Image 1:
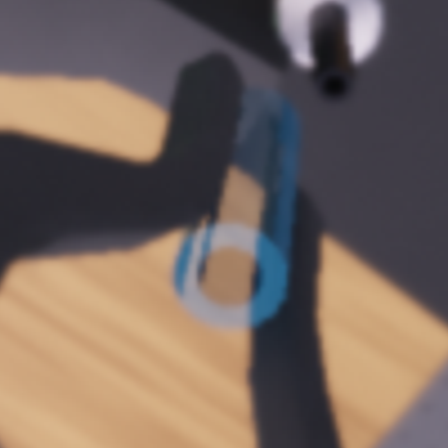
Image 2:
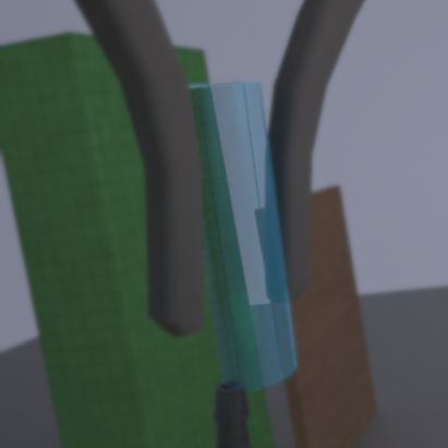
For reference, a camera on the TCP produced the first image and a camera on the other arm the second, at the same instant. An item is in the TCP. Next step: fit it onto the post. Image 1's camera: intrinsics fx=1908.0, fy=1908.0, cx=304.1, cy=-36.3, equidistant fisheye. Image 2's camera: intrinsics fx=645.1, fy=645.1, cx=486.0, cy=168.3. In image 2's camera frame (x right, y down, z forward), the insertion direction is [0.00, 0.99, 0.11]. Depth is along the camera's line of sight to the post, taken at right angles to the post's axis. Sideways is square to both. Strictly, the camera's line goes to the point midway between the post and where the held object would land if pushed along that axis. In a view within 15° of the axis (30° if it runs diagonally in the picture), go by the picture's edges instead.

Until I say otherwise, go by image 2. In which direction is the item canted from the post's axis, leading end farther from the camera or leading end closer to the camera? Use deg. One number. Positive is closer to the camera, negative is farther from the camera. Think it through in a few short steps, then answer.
If it were straight, the item would be seen about 67° from end-on
It's seen about 64° from end-on
Its tail end leans 67 - 64 = 3° closer to the camera, so its leading end points farther from the camera
Final answer: -3
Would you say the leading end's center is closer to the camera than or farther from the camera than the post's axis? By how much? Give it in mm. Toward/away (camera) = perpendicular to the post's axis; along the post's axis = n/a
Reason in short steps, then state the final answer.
Image 2: leading end at [260, 373], post at [230, 385]
Image 1: leading end at [254, 130], post at [334, 86]
Let g be the gap along the axis, d the offset away from image 2's camera, and s the offset to the right in image 2
s ≈ 3.6 mm
In image 2 it looks 0.8 mm out along the axis: 0.92 g + 0.4 d - 0.01 s = 0.8
In image 1 it looks -7.7 mm across the axis (right is positive): 0.98 d - 0.21 s = -7.7
Solving: g = 4.0 mm, d = -7.1 mm
Final answer: 7.1 mm closer
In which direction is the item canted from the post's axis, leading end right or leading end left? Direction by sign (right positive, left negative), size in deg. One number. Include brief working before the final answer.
Leading end at [260, 373]
30 mm back along its center line: [226, 129]
If it were straight, that would be at [250, 126]
The difference has a component of 23.7 px left
At about 9.37 px/mm, that's 23.7 / 9.37 = 2.5 mm
Its tail end leans asin(2.5 / 30) = 5° that way, so its leading end points right
Final answer: +5
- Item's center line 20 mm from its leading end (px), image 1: [241, 206]
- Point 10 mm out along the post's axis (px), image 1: [338, 128]
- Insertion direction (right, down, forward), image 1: [-0.02, -0.31, 0.95]
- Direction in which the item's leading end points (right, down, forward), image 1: [0.03, -0.23, 0.97]
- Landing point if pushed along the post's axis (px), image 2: [262, 404]
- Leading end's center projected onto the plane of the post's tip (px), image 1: [254, 113]
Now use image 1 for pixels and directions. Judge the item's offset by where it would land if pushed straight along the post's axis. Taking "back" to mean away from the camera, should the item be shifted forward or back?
forward
